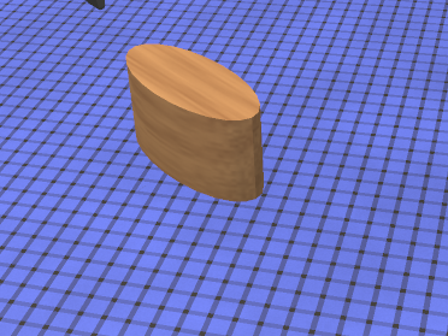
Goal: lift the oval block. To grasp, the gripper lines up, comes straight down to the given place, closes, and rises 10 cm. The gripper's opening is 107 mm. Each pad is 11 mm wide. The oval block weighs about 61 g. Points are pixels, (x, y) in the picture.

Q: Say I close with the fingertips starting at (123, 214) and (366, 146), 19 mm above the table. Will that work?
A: No.
